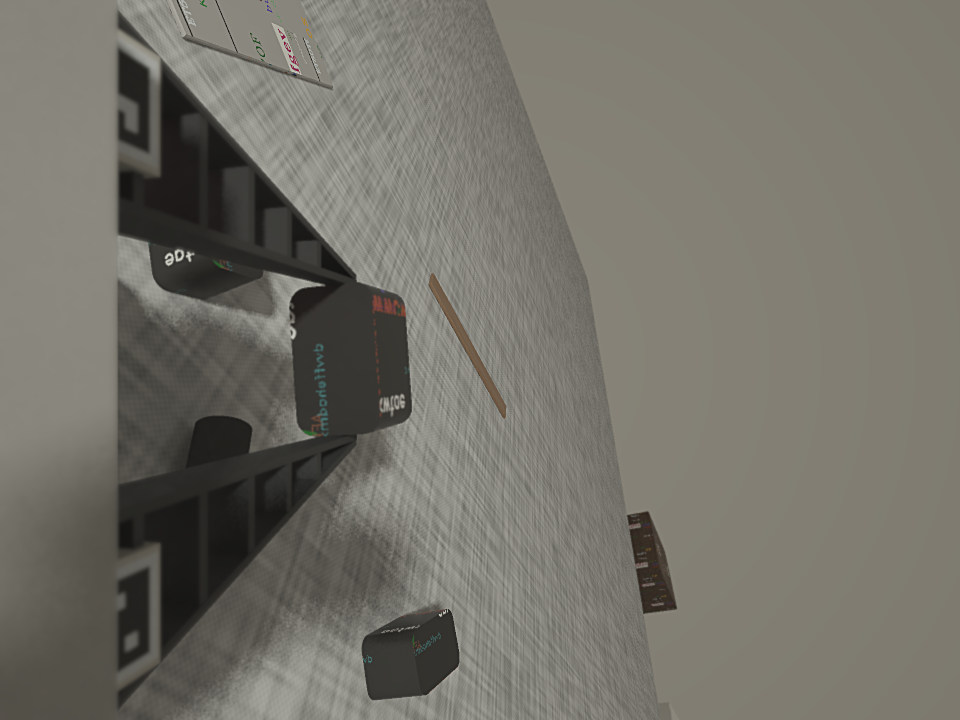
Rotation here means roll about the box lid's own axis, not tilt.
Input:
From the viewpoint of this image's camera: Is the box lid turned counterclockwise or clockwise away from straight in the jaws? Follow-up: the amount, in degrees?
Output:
counterclockwise, 4 deg

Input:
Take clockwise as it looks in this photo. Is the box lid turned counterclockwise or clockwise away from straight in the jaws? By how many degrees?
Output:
counterclockwise, 4 deg

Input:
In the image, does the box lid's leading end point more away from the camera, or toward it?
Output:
away

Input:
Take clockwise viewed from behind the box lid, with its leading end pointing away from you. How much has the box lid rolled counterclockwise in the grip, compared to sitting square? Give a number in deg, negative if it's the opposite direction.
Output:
4

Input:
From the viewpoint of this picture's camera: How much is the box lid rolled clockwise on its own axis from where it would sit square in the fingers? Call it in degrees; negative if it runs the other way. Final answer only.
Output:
-4
